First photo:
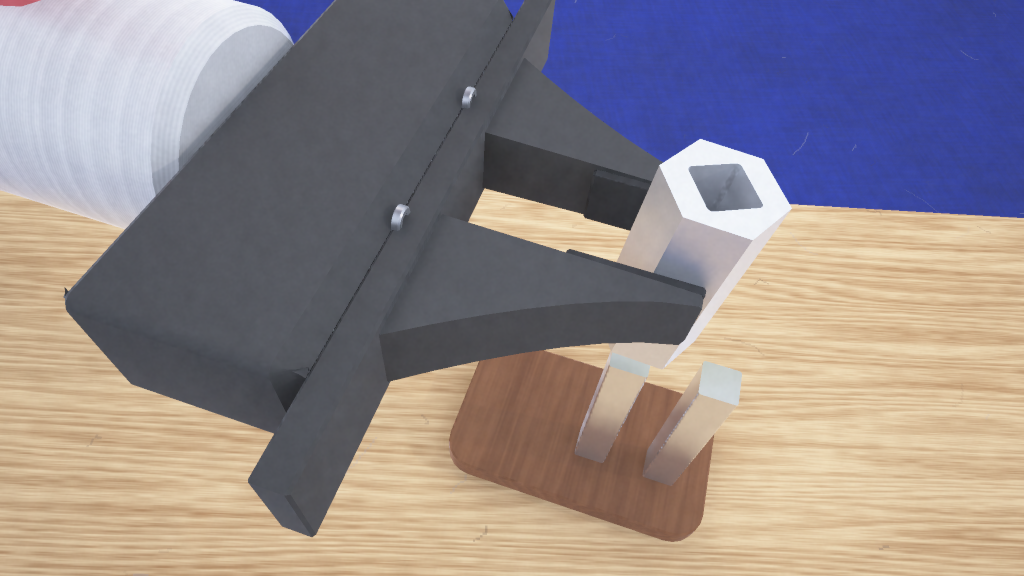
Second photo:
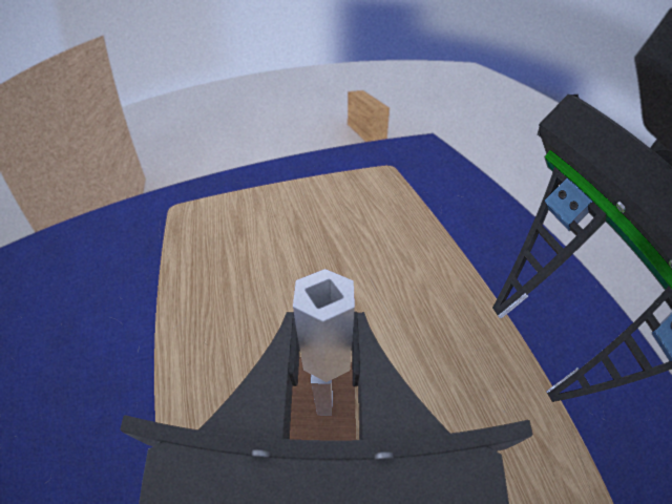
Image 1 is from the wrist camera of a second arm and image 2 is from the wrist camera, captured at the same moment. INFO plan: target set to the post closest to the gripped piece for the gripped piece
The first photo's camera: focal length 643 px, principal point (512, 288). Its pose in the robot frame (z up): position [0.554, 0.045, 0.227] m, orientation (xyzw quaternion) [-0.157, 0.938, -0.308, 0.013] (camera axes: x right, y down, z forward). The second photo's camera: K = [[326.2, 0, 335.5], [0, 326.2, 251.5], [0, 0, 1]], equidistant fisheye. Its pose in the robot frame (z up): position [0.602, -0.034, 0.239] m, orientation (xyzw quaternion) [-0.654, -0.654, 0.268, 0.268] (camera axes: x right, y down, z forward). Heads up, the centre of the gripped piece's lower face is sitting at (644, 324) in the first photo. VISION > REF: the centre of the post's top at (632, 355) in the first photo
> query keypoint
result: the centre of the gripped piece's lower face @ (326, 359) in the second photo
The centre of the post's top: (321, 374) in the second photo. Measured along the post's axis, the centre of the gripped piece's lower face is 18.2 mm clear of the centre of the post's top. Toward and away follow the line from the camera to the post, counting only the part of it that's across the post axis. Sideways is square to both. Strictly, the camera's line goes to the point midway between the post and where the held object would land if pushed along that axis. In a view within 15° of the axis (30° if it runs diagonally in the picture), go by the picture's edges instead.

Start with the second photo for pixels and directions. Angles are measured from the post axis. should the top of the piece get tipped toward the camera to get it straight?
yes
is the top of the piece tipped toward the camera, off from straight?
no
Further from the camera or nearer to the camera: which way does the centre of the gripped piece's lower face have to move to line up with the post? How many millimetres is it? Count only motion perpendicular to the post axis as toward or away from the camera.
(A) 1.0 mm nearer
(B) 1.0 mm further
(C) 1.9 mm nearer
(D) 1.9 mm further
B
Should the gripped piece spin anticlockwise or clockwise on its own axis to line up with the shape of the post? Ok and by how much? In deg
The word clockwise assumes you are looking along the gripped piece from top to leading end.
clockwise, 30 degrees
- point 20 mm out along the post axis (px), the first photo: (652, 309)
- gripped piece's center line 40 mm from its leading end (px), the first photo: (717, 200)
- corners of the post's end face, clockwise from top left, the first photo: (617, 334), (654, 345), (647, 378), (608, 366)
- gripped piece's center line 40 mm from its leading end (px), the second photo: (324, 299)
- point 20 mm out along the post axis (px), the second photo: (319, 356)
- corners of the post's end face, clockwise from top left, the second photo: (311, 365), (331, 365), (331, 383), (310, 383)
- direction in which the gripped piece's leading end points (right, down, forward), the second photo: [0.00, 0.75, 0.67]
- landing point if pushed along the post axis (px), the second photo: (327, 375)
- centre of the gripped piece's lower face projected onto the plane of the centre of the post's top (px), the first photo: (626, 365)
